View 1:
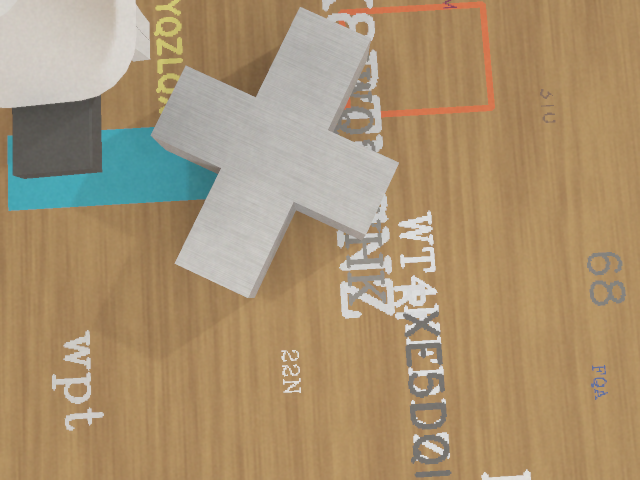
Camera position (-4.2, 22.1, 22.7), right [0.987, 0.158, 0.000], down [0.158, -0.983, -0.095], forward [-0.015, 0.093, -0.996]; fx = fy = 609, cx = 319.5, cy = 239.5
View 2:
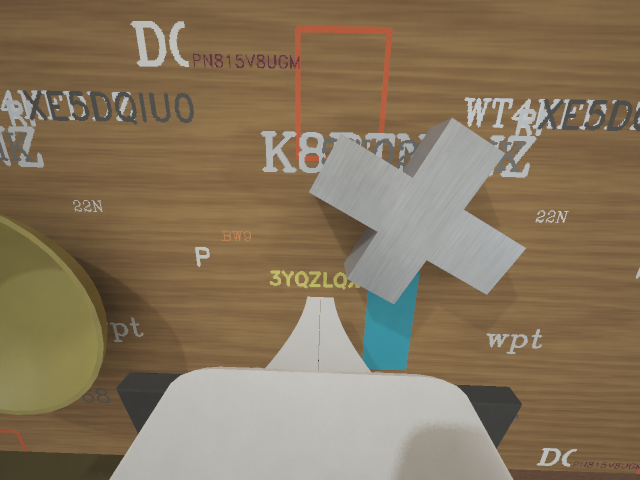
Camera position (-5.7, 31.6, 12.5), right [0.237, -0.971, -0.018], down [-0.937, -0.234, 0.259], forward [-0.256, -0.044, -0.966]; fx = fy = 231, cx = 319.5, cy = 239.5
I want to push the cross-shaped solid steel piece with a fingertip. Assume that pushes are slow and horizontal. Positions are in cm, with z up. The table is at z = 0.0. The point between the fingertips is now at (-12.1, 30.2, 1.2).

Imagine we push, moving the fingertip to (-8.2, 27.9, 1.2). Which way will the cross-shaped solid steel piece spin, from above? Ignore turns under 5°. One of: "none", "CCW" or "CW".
none

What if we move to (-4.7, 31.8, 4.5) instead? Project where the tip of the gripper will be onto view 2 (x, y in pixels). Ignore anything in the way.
(325, 142)

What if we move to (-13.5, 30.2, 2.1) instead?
(313, 333)
